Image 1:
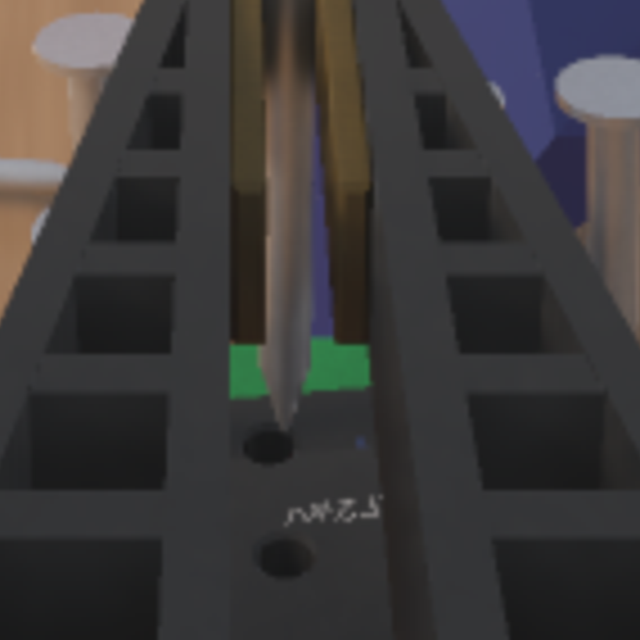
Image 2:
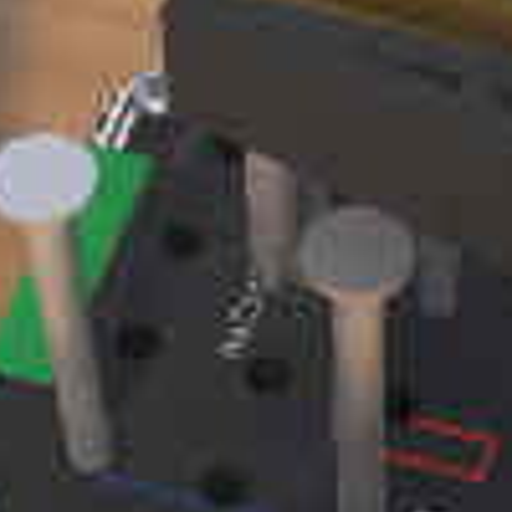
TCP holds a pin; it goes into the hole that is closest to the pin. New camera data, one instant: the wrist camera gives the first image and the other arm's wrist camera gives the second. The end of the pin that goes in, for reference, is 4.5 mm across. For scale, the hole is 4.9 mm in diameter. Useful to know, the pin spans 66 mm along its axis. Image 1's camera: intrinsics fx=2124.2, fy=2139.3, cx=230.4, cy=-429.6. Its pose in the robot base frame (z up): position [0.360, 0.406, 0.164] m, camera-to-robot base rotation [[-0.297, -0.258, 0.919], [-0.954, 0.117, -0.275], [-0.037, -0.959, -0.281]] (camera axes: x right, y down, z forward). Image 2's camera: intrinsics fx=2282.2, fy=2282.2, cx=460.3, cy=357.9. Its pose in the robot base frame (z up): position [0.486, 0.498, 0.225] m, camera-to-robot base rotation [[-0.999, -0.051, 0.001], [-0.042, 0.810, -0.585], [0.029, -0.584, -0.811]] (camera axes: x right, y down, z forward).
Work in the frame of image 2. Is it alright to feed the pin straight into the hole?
Not yet. Move the pin 1 mm to the left. Then guide it straight in.
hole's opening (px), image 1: (285, 553)
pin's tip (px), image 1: (284, 429)
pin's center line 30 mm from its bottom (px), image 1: (287, 113)
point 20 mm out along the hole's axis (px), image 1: (278, 356)
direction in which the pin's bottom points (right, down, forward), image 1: [0.00, 0.96, 0.28]
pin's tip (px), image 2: (274, 293)
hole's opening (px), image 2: (268, 371)
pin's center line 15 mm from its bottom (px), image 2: (270, 193)
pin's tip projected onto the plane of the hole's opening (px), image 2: (278, 372)
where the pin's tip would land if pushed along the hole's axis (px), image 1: (289, 562)
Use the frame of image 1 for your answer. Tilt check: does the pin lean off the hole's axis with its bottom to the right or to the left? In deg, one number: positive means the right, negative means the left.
-2
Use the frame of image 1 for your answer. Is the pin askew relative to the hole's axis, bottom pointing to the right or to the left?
left
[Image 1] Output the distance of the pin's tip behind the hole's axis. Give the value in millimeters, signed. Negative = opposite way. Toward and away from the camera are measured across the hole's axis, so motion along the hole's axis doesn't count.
-1
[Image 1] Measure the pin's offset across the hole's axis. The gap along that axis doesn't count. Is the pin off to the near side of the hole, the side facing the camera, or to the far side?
near
